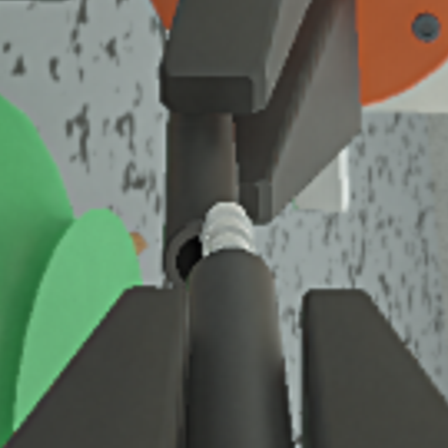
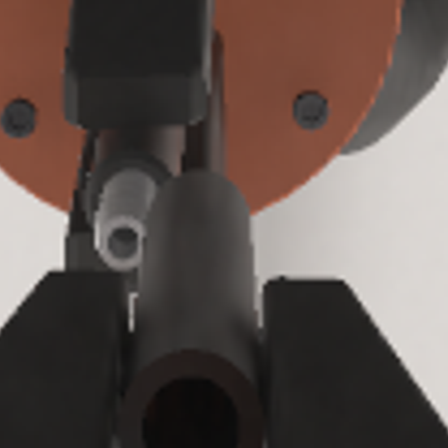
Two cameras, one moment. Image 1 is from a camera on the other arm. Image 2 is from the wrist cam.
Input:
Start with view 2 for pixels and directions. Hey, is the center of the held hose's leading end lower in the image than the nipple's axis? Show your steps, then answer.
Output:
Leading end at (198, 225), nipple at (123, 243)
Gap along the axis ≈ 4.2 mm
Pushed straight on, it lands at (199, 211)
Its miss has a component of 31.8 px up in the image
Scale that way ≈ 13.86 px/mm
Offset = 31.8 / 13.86 = 2.3 mm
Final answer: no
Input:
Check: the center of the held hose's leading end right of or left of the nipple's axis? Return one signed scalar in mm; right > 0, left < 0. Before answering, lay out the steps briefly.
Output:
Leading end at (198, 225), nipple at (123, 243)
Gap along the axis ≈ 4.2 mm
Pushed straight on, it lands at (199, 211)
Its miss has a component of 75.3 px right
Scale that way ≈ 12.98 px/mm
Offset = 75.3 / 12.98 = 5.8 mm
Final answer: 5.8
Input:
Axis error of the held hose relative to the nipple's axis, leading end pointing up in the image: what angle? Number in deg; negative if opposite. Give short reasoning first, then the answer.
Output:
Leading end at (198, 225)
30 mm back along its center line: (193, 357)
If it were straight, that would be at (193, 357)
The difference has a component of 0.0 px down in the image
At about 17.97 px/mm, that's 0.0 / 17.97 = 0.0 mm
Its back end leans asin(0.0 / 30) = 0° that way
Final answer: 0
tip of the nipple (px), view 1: (226, 221)
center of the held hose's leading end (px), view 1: (203, 261)
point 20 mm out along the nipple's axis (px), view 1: (221, 137)
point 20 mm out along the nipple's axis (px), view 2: (109, 324)
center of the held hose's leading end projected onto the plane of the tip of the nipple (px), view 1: (203, 283)
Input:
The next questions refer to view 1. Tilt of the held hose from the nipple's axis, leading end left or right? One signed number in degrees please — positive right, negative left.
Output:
0
